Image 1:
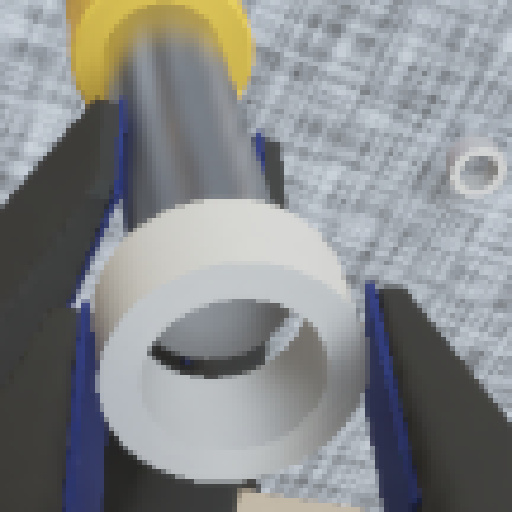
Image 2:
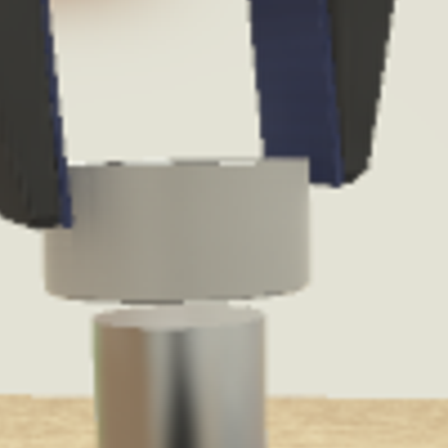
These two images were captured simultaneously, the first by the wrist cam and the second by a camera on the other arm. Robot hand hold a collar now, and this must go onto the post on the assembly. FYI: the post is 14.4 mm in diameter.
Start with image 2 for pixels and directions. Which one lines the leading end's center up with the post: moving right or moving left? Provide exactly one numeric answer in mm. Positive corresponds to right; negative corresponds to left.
0
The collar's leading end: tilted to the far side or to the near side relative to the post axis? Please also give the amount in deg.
0°
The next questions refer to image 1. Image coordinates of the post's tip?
(215, 292)
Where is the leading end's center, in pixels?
(219, 307)
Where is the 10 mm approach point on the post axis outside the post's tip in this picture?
(231, 358)
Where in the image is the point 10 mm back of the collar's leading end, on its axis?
(234, 375)
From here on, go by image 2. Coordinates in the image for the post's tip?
(178, 315)
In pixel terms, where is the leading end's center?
(177, 287)
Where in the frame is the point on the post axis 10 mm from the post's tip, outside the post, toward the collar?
(175, 194)
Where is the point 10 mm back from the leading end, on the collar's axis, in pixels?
(174, 165)
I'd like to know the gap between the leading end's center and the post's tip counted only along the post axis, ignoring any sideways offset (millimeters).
2 mm
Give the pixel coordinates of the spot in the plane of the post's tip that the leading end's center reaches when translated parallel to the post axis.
(178, 315)
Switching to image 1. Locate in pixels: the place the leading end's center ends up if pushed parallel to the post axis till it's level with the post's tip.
(215, 292)
